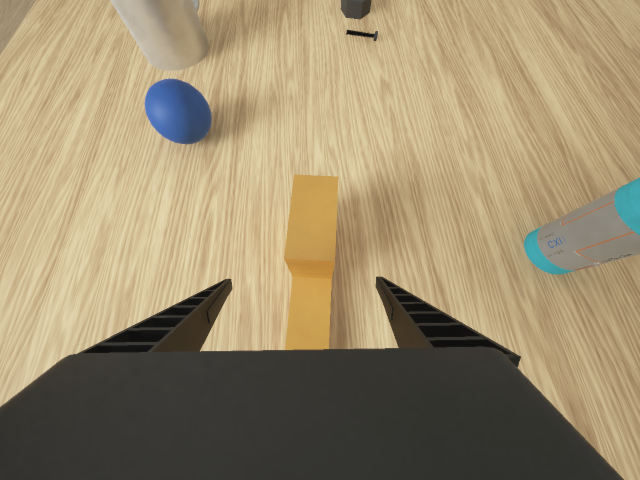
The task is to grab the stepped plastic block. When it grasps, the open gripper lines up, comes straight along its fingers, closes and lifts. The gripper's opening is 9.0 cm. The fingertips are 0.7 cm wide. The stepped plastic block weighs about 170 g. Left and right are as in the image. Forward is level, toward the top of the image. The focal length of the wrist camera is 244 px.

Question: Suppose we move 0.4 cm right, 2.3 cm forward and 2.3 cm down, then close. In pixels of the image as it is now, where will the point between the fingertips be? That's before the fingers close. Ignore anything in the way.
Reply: [312, 258]

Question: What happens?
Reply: It's held firmly, and lifts cleanly.

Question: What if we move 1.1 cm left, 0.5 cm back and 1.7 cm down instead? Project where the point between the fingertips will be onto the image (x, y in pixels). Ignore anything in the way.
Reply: [289, 294]

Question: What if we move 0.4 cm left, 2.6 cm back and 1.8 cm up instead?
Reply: [292, 325]
